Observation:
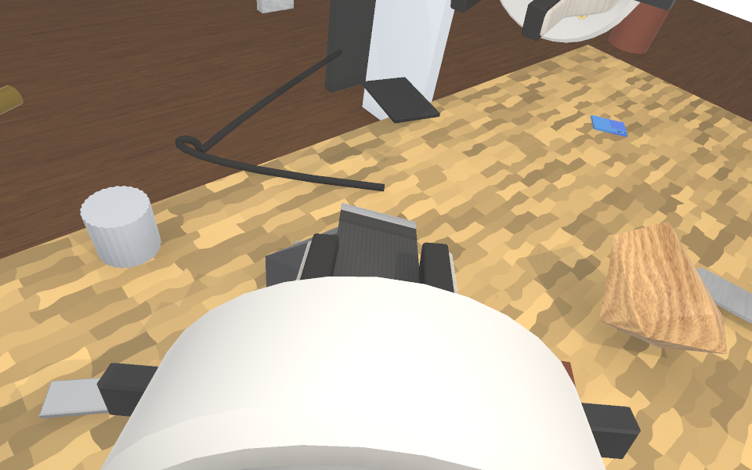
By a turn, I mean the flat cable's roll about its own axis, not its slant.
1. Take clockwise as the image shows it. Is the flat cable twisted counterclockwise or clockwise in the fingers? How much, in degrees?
Clockwise, 13.4°

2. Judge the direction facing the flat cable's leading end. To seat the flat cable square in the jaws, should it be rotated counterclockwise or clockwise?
Clockwise

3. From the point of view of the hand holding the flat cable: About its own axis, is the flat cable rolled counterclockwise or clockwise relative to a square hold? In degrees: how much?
Clockwise, 13.4°
